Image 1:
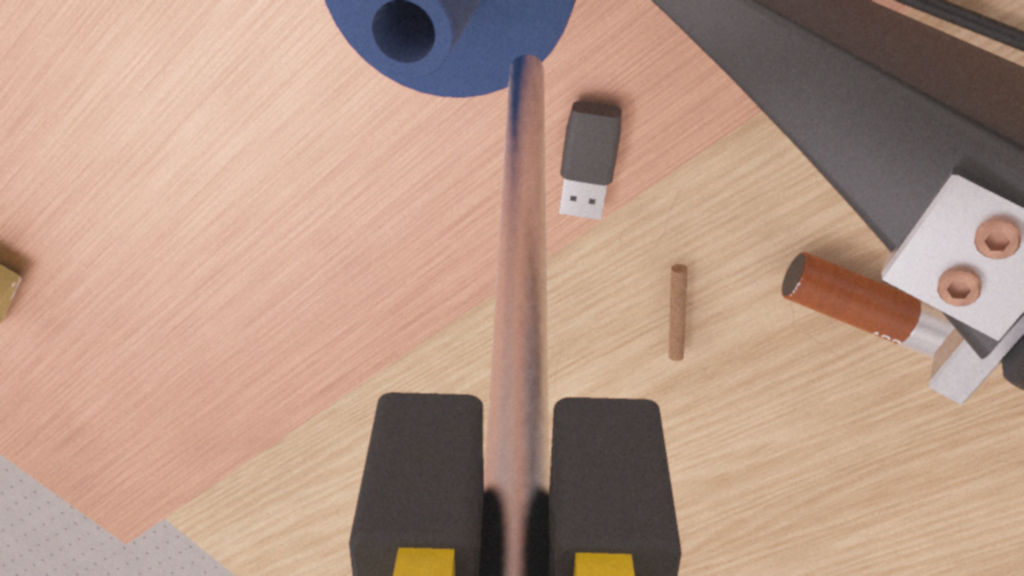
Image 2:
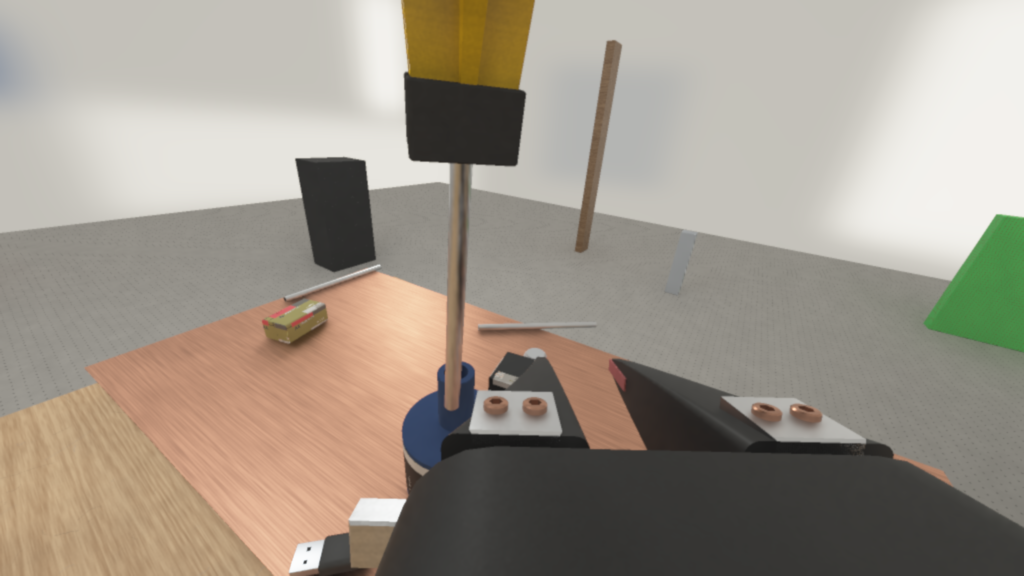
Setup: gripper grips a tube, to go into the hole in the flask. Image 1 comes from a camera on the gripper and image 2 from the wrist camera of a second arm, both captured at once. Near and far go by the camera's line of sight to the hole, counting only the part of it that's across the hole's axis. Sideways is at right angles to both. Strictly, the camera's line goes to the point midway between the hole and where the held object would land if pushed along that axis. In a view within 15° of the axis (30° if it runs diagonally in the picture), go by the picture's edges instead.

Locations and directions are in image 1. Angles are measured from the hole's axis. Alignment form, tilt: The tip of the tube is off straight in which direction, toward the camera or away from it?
The tip is off straight by 4° away from the camera.
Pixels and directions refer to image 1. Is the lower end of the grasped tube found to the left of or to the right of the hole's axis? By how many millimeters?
right, 23.1 mm
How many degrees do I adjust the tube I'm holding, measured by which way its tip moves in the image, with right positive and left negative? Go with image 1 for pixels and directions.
7°
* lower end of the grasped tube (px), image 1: (526, 71)
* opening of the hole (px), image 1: (403, 31)
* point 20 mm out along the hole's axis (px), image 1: (373, 74)
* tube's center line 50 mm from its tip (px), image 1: (523, 207)
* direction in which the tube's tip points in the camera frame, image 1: [0.02, -0.57, 0.82]
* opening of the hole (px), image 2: (456, 371)
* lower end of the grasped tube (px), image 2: (451, 404)
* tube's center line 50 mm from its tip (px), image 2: (455, 312)
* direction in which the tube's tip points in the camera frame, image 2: [-0.12, 0.83, 0.54]
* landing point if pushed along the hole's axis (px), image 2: (451, 406)
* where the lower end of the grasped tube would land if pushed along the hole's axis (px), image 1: (528, 68)
